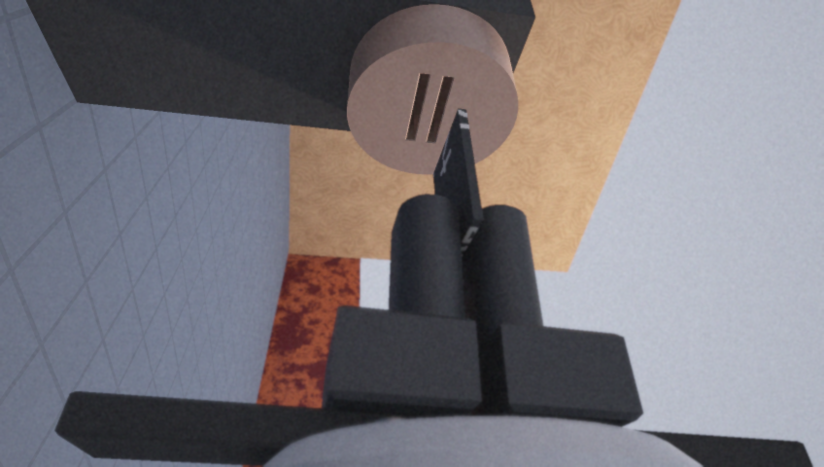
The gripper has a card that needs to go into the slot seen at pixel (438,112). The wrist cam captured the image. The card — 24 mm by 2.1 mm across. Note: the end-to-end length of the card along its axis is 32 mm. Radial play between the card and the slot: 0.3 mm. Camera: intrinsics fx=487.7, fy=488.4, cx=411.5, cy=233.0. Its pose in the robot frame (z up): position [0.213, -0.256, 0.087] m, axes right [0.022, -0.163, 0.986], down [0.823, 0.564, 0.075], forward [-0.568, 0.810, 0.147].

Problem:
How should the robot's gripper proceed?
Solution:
Twist the card 2.8° counterclockwise, as seen from its tail end. Move the card 2 mm left and 7 mm away from the camera. Then push it straight in.

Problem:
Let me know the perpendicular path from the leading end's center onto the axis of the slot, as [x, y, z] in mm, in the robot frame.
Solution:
[0.0, 7.2, 0.2]

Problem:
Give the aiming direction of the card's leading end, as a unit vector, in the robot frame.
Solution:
[-1.00, -0.01, -0.03]

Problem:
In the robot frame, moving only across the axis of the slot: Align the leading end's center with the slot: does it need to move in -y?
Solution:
no
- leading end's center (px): (448, 144)
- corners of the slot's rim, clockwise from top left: (443, 76), (453, 77), (434, 142), (426, 141)
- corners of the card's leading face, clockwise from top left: (457, 107), (466, 108), (440, 175), (432, 174)
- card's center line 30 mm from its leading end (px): (460, 243)
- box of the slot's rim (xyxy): [426, 76, 453, 142]
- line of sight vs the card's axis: 46.3°
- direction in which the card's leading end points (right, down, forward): [-0.05, -0.83, 0.56]
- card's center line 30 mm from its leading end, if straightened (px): (457, 242)
